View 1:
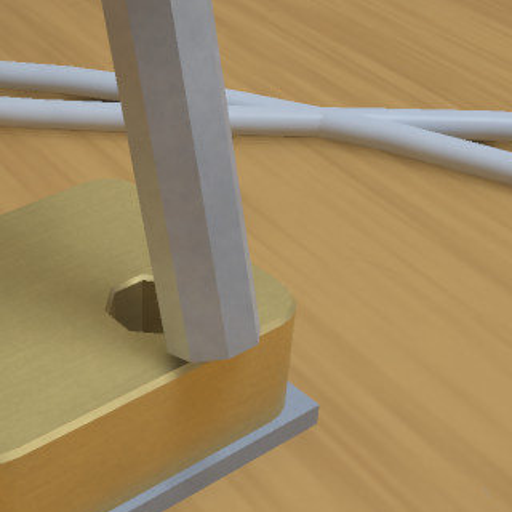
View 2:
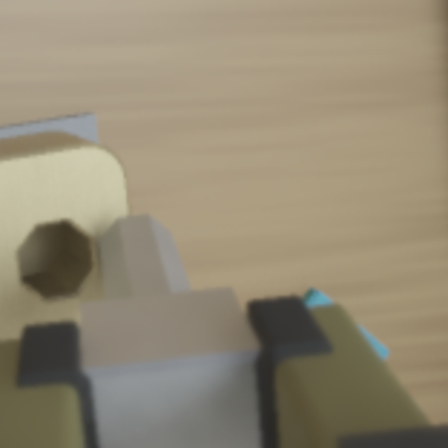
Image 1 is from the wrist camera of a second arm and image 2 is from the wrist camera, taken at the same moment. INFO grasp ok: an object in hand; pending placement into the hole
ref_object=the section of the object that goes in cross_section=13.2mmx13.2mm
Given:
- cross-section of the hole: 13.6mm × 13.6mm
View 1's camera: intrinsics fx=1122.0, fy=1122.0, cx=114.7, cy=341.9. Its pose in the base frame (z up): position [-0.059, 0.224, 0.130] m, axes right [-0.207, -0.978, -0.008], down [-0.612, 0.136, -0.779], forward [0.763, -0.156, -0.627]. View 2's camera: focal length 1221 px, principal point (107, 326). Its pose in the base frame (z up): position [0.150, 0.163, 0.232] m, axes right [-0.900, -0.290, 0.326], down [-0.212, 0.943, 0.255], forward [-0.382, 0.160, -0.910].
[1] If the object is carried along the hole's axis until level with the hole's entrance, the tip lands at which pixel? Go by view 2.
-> (132, 248)

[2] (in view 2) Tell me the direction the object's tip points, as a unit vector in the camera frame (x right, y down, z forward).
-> [-0.03, -0.30, 0.95]

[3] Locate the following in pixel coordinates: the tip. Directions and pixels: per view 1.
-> (214, 340)

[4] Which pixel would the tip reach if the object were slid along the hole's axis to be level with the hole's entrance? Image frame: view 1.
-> (213, 351)

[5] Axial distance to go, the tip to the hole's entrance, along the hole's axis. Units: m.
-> 0.0021 m

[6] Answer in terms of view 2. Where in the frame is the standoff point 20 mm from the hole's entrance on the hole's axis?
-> (92, 285)

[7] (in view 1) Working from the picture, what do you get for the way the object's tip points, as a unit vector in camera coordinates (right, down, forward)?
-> [0.19, 0.89, 0.41]

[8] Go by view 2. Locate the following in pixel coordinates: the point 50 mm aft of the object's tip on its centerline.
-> (155, 336)

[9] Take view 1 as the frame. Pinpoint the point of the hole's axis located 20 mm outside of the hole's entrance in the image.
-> (156, 192)

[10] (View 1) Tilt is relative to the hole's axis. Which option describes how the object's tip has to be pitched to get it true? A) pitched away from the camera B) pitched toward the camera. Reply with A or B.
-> A

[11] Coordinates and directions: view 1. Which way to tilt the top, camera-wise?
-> Toward the camera.

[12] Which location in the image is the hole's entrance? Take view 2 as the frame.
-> (57, 260)

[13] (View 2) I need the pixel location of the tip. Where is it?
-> (136, 250)

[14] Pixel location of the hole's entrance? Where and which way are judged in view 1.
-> (154, 303)

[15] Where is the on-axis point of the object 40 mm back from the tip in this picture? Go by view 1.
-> (168, 69)

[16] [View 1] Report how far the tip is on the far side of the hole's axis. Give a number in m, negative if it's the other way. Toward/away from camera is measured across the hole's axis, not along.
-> -0.0113

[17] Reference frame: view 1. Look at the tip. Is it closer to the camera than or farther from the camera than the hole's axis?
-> closer

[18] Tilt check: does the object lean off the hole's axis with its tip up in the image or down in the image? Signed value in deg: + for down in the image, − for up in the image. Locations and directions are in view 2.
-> -2

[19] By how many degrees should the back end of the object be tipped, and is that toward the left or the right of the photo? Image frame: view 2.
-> 17°, toward the right.

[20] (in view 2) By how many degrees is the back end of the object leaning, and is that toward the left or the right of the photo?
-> 17°, toward the left.
